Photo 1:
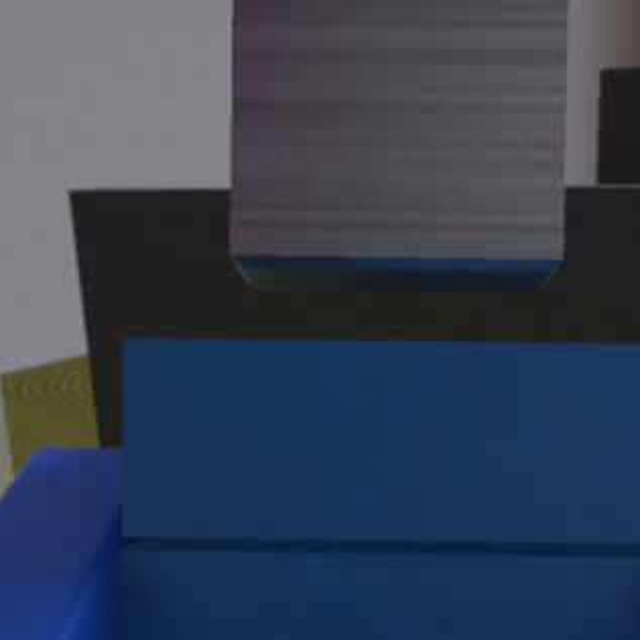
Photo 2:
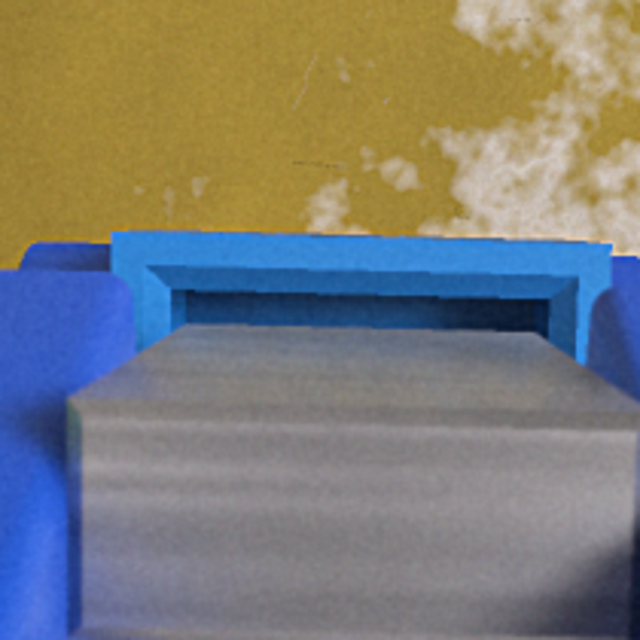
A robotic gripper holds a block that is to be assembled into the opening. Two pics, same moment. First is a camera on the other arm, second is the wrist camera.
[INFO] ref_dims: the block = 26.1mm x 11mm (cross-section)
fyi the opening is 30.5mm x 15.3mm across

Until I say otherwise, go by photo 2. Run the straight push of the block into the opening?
Yes. It's lined up and straight, so slide it straight in.
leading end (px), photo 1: [396, 281]
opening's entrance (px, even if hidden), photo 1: [394, 362]
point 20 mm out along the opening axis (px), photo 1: [397, 119]
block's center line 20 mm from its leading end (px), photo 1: [399, 37]
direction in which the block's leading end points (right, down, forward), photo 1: [-0.02, 1.00, 0.04]
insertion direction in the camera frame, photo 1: [-0.01, 1.00, 0.04]
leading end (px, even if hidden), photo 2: [358, 399]
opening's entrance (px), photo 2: [358, 391]
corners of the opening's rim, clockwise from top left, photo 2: [168, 290], [552, 300], [545, 491], [166, 481]
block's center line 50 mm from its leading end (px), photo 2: [357, 514]
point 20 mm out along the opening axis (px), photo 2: [357, 421]
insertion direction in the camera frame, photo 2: [0.00, -0.12, 0.99]
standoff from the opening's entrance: 0.0067 m
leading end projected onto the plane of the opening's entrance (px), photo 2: [358, 390]
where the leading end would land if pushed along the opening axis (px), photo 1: [394, 362]
